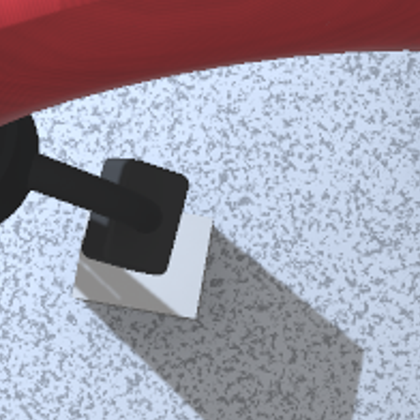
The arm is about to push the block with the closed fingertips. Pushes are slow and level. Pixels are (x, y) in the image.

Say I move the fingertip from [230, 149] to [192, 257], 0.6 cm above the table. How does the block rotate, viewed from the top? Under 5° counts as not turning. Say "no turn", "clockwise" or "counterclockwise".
clockwise
